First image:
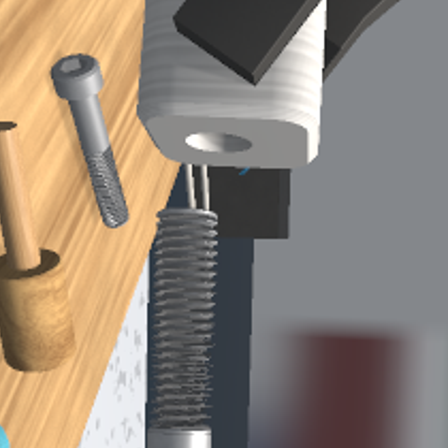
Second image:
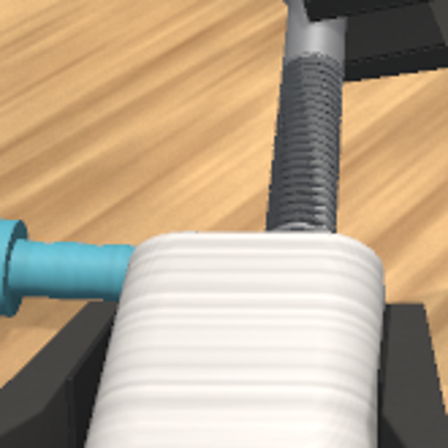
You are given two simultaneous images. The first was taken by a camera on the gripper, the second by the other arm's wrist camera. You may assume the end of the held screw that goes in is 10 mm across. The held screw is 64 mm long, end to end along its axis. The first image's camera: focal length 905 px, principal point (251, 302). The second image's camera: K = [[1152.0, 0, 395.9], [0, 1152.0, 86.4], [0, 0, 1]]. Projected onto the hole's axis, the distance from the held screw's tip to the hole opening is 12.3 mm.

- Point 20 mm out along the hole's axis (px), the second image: (283, 187)
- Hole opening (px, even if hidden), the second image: (269, 305)
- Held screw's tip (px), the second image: (299, 248)
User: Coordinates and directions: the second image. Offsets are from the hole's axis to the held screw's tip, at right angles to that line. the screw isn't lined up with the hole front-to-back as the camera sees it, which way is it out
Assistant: back, away from the camera
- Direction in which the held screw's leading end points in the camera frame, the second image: [0.00, 0.70, -0.71]
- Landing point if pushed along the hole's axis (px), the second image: (291, 323)
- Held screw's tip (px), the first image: (187, 213)
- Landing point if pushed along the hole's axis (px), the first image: (192, 137)
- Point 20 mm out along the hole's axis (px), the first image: (210, 266)
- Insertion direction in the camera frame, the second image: [-0.02, 0.68, -0.73]
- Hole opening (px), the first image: (218, 142)
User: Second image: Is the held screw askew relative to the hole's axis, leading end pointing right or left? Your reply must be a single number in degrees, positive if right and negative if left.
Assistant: 1
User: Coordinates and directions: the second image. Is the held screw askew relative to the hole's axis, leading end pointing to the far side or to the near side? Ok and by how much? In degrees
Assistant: 2 degrees to the far side
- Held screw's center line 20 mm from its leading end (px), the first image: (182, 341)
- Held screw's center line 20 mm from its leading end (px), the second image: (307, 140)
